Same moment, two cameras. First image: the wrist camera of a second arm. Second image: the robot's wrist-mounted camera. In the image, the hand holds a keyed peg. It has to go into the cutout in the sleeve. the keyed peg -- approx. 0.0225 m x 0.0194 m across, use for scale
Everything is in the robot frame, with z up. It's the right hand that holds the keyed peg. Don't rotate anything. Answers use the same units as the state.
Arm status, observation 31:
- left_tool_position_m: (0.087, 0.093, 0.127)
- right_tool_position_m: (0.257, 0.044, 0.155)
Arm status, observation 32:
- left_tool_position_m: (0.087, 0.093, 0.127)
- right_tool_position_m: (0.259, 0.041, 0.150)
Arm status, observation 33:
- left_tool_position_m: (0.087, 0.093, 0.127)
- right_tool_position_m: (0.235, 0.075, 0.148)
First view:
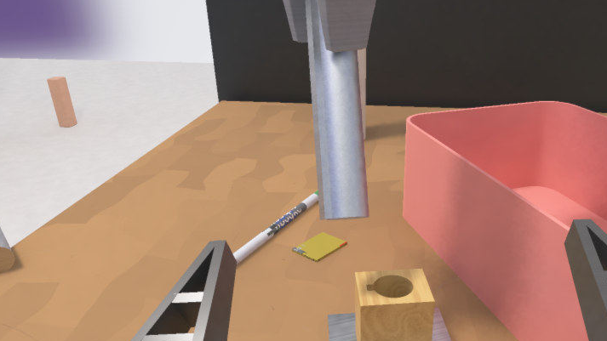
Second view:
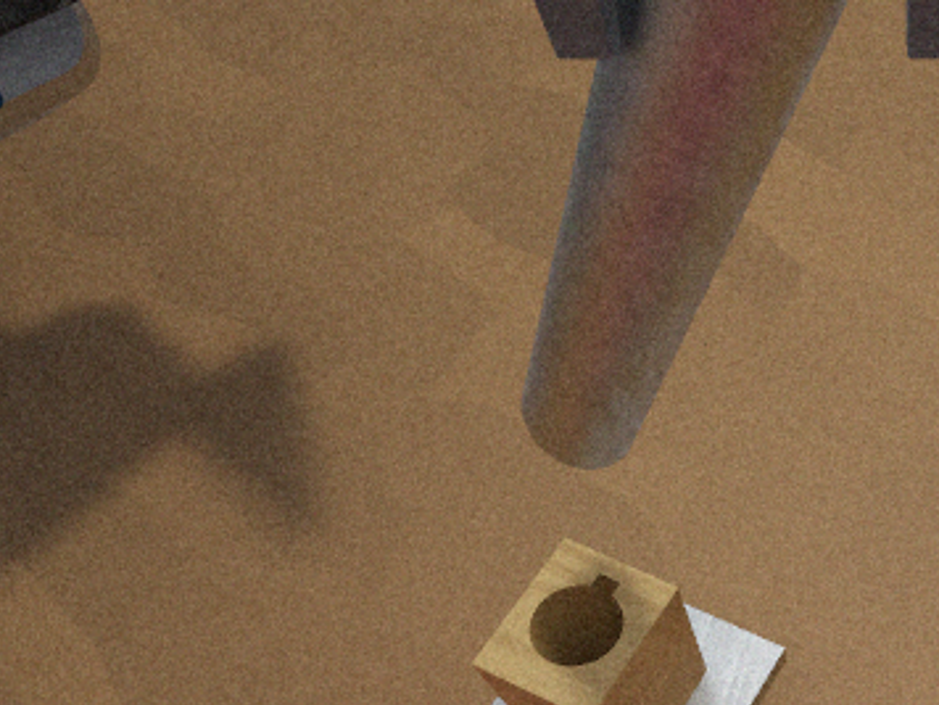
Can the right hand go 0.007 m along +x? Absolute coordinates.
(0.242, 0.075, 0.148)
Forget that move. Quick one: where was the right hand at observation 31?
(0.257, 0.044, 0.155)
